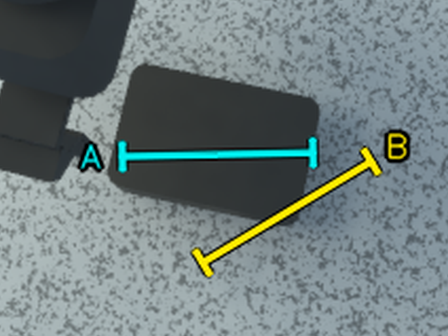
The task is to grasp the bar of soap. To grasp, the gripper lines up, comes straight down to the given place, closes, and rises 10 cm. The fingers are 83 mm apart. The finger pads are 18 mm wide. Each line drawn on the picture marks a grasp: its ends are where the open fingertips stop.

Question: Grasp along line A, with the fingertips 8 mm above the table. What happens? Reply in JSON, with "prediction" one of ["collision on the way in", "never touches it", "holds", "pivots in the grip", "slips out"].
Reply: {"prediction": "collision on the way in"}
